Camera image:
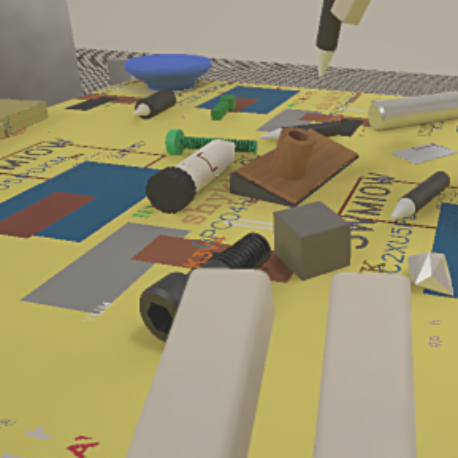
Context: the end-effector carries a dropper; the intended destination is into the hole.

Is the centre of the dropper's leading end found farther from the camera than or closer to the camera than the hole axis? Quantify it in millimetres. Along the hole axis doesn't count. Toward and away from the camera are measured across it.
Unclear from this view: probably between 4.0 mm closer and 6.0 mm farther. I'd look again from closer, or from another side.

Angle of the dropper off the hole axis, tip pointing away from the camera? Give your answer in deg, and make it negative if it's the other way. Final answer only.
-2

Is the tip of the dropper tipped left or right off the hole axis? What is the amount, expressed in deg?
Right, 6°

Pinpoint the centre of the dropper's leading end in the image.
(320, 76)

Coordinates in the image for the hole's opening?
(298, 135)

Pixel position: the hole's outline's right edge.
(308, 139)

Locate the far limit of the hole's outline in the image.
(299, 131)

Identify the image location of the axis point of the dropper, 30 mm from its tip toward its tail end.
(330, 26)

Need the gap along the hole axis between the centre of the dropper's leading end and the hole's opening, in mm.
40.4 mm

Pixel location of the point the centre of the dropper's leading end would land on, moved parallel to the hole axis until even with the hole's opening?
(302, 135)

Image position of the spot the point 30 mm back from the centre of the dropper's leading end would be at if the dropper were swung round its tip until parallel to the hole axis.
(335, 28)
